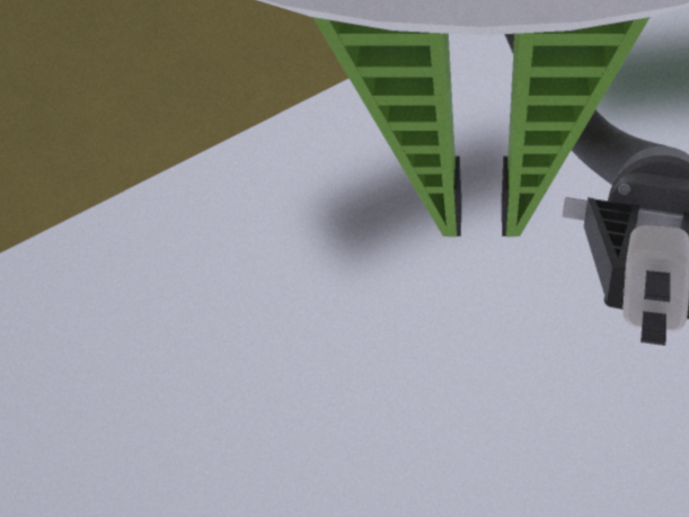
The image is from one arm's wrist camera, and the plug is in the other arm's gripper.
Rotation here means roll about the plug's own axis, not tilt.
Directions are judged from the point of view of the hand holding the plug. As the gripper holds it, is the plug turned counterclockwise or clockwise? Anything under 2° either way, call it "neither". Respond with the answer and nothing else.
Clockwise
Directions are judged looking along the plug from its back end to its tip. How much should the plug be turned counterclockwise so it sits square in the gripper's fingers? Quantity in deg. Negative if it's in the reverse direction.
4.8
